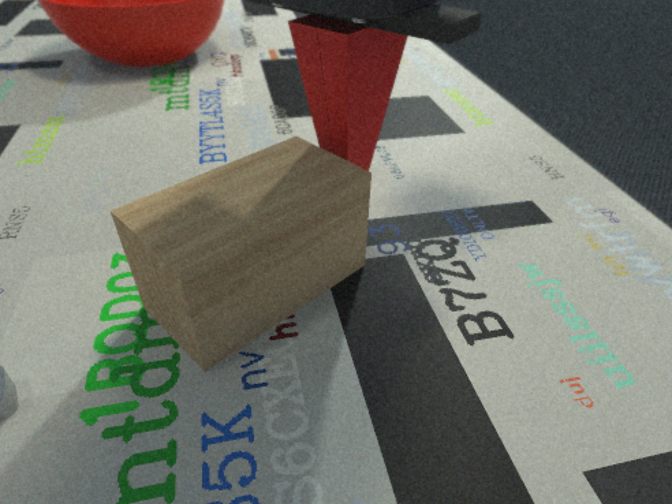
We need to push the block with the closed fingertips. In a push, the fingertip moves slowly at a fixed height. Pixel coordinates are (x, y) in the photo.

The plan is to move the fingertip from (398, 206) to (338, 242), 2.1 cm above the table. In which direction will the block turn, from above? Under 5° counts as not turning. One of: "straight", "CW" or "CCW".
CW
